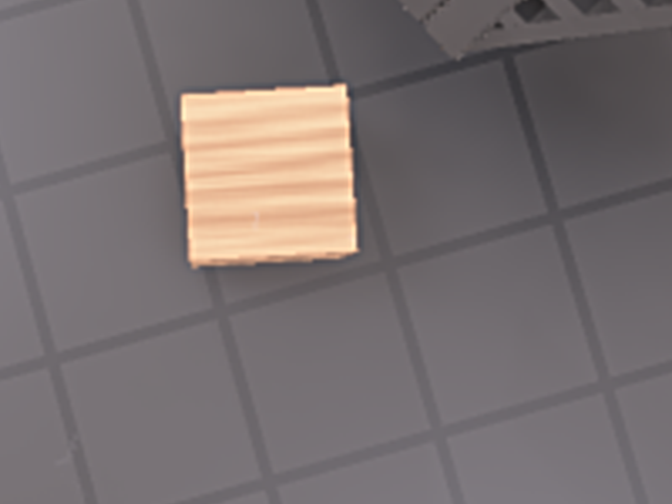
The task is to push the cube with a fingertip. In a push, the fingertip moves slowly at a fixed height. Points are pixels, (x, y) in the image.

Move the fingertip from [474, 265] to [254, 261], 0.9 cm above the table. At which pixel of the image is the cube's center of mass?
[264, 181]

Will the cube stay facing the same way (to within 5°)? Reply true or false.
false
